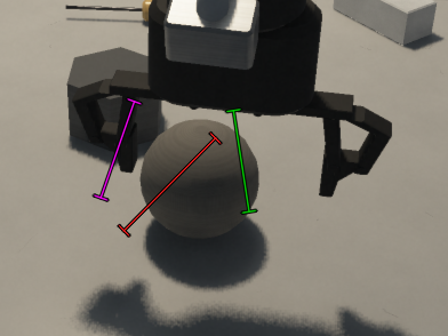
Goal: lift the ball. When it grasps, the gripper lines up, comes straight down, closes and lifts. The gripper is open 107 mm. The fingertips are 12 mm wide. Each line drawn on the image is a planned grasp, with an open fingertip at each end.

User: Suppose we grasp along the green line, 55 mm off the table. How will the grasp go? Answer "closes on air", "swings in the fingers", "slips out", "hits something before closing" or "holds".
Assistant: slips out
